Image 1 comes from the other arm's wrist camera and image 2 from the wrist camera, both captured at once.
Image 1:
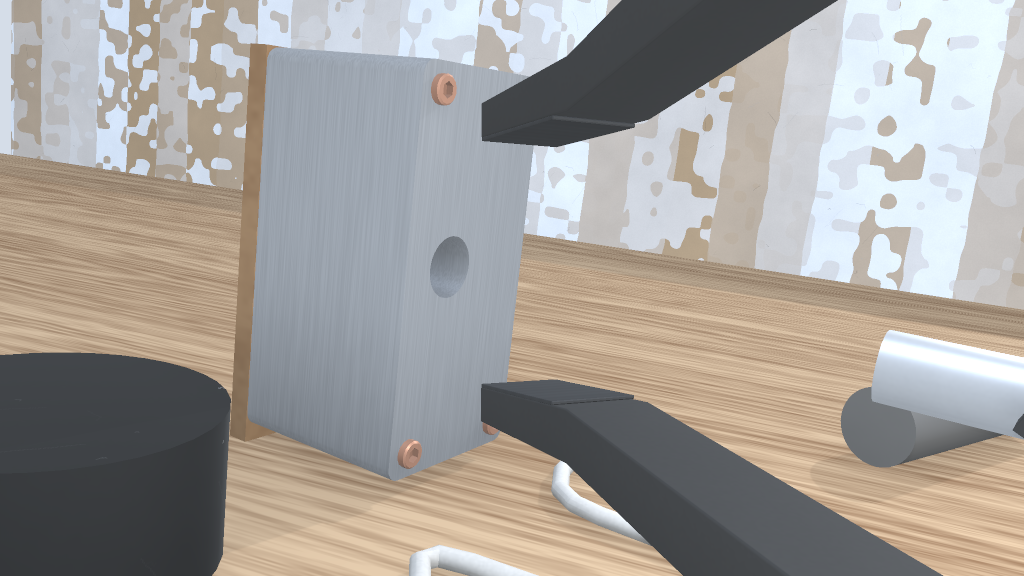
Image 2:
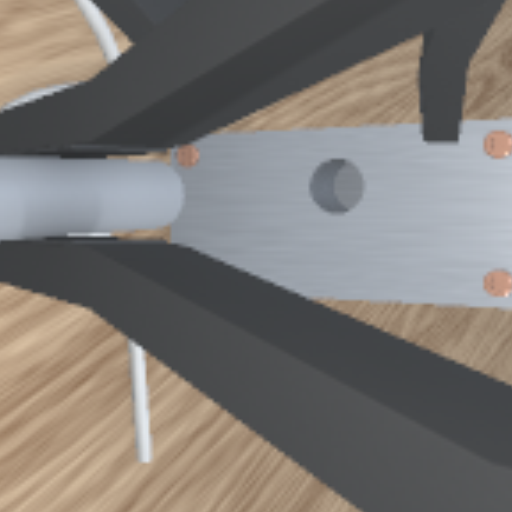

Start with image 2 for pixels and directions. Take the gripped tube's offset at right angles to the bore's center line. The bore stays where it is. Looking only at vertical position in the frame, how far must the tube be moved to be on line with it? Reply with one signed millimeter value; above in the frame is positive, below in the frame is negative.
+0.9 mm
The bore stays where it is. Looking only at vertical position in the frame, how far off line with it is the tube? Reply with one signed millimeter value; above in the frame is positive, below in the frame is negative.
-0.9 mm
